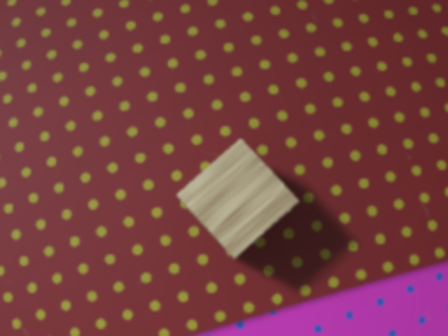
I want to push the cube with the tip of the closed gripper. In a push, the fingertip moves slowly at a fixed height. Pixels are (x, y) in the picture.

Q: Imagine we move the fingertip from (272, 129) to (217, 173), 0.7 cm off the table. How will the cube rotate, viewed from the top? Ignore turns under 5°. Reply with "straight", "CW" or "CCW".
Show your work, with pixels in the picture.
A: In the picture, it goes mostly left.
The center of mass is at (237, 202).
The push's line passes above the center of mass.
Pushing left, above the center of mass, turns it counterclockwise.
Answer: CCW
